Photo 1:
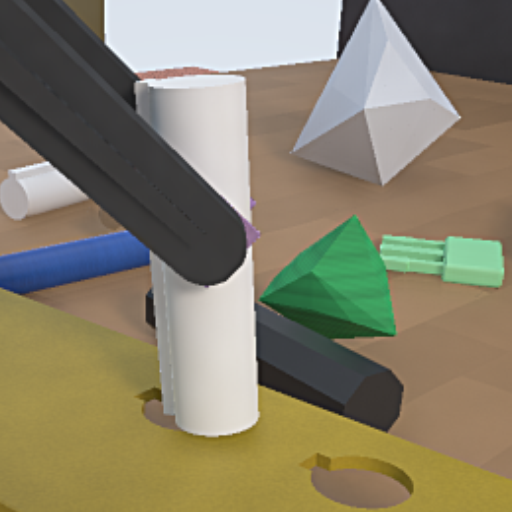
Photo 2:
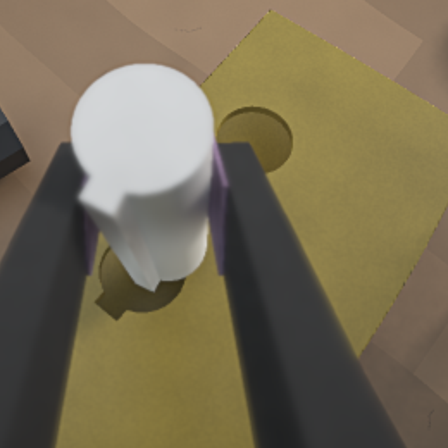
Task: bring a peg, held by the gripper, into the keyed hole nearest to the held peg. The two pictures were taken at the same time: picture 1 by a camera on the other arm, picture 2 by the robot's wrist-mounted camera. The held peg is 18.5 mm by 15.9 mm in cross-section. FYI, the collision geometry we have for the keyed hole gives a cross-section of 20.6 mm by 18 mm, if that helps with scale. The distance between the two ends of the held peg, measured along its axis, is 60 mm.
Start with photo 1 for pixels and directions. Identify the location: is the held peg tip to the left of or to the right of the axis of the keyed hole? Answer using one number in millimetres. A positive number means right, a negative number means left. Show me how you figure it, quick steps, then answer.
Bottom at (217, 417), keyed hole at (187, 409)
Gap along the axis ≈ 1.2 mm
Pushed straight in, it lands at (216, 423)
Its miss has a component of 29.4 px right
Scale that way ≈ 5.17 px/mm
Offset = 29.4 / 5.17 = 5.7 mm
Answer: 5.7

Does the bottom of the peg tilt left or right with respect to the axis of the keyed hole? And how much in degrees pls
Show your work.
Bottom at (217, 417)
50 mm back along its center line: (200, 146)
If it were straight, that would be at (230, 148)
The difference has a component of 29.9 px left
At about 6.01 px/mm, that's 29.9 / 6.01 = 5.0 mm
Its tail end leans asin(5.0 / 50) = 6° that way, so its bottom points right
Answer: Right, 6 degrees

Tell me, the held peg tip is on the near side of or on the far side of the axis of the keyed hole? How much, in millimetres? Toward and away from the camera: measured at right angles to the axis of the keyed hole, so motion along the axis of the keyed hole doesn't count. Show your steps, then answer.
Photo 1: bottom at (217, 417), keyed hole at (187, 409)
Photo 2: bottom at (168, 243), keyed hole at (142, 270)
Let g be the gap along the axis, d the offset away from photo 1's camera, and s the offset to the right in photo 1
s ≈ 5.7 mm
In photo 1 it looks -1.3 mm out along the axis: 0.89 g + 0.45 d - 0.01 s = -1.3
In photo 2 it looks 6.3 mm across the axis (right is positive): -0.98 d + 0.22 s = 6.3
Solving: g = 1.2 mm, d = -5.1 mm
Answer: Near side, 5.1 mm

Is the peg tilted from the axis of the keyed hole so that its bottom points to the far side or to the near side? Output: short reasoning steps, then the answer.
Bottom at (217, 417)
50 mm back along its center line: (200, 146)
If it were straight, that would be at (230, 148)
The difference has a component of 2.3 px to the far side
At about 1.34 px/mm, that's 2.3 / 1.34 = 1.7 mm
Its tail end leans asin(1.7 / 50) = 2° that way, so its bottom points to the near side
Answer: Near side

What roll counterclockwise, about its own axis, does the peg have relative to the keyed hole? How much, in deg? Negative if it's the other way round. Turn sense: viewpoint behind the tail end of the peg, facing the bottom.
12
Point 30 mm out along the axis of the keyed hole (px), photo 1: (192, 261)
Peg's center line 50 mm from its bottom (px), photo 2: (148, 158)
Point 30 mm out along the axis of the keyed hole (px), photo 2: (132, 220)
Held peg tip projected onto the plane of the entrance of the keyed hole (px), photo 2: (168, 245)
